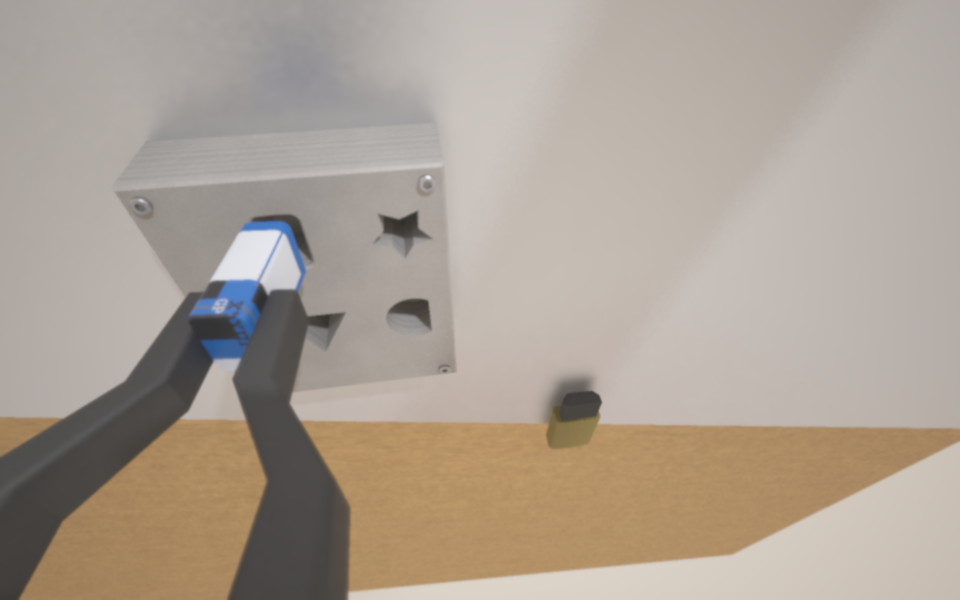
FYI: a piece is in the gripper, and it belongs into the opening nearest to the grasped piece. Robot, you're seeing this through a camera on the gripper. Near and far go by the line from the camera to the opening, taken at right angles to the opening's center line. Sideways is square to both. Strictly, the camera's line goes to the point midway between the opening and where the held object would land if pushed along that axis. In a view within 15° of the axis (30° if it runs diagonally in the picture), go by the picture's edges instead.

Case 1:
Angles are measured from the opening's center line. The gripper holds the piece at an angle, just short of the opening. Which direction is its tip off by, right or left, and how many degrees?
Right, 7 degrees

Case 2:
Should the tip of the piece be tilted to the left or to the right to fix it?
The tip should be tilted to the left.

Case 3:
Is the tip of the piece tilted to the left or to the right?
The tip is tilted to the right.

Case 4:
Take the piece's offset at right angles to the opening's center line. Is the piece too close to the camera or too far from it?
Too close

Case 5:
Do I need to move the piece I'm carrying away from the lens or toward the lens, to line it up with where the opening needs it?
I need to move it away from the lens.

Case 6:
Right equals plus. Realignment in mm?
1.5 mm

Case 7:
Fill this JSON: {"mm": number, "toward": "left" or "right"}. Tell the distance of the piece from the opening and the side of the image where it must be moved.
{"mm": 1.5, "toward": "right"}
